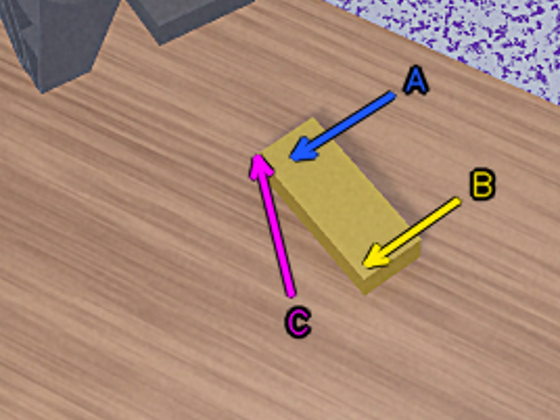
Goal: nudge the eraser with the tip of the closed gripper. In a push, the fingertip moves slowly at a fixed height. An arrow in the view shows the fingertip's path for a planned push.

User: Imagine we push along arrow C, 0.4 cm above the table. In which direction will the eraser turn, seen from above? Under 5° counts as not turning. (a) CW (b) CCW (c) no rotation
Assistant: a
